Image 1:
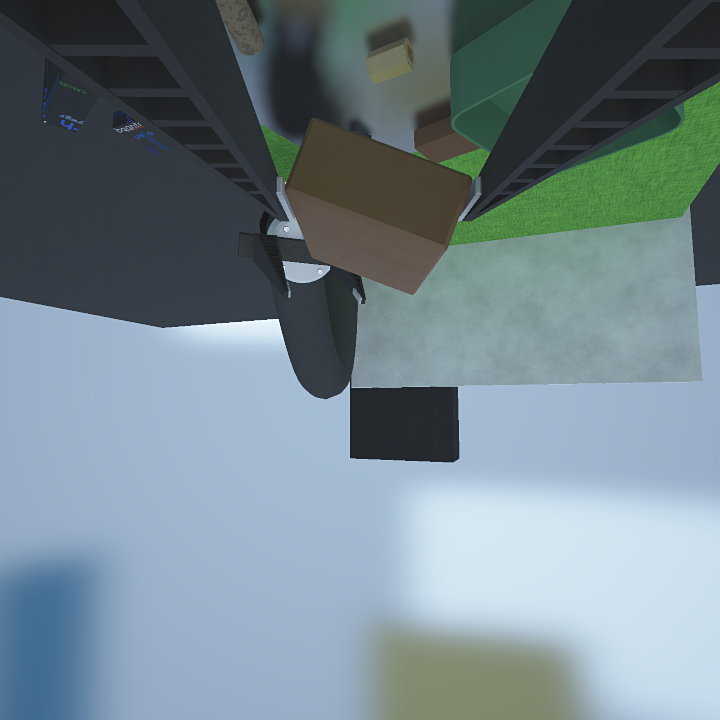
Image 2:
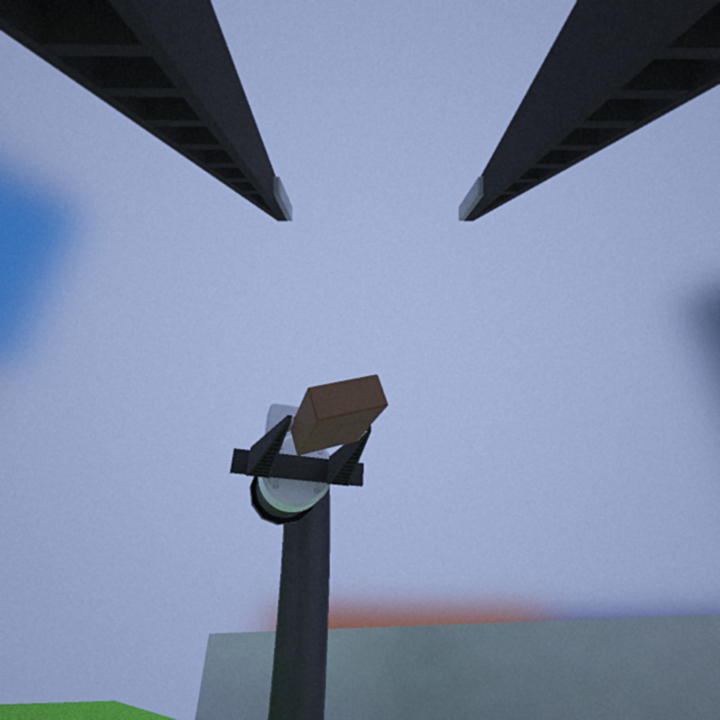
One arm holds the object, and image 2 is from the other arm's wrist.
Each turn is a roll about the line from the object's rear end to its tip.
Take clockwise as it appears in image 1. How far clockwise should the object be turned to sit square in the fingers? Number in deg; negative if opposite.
-21
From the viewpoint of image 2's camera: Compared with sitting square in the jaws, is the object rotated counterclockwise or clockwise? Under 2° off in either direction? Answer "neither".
counterclockwise
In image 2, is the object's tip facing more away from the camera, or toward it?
toward
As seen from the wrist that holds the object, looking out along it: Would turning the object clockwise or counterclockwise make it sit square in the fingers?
counterclockwise
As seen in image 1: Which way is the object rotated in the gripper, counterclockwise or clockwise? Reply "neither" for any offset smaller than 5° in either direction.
clockwise
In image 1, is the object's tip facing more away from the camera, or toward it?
away
